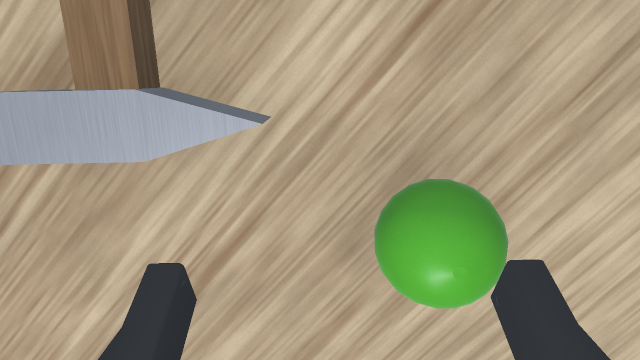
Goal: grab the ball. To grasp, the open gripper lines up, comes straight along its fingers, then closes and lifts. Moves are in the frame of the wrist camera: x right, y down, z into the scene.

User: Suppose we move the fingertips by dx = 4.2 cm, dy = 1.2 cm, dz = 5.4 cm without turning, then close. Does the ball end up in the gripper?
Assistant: No.

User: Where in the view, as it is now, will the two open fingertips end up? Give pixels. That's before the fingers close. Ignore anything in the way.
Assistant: (338, 276) and (539, 274)

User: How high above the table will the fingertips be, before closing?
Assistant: 6.0 cm

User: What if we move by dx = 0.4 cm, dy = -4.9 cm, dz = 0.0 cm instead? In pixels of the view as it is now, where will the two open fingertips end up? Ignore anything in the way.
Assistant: (205, 96) and (511, 92)

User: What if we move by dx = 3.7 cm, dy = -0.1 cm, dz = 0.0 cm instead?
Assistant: (331, 277) and (638, 274)

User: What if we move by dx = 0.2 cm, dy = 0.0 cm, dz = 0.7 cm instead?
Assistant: (205, 275) and (491, 272)

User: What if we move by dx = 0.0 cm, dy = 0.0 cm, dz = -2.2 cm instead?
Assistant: (156, 309) and (545, 306)
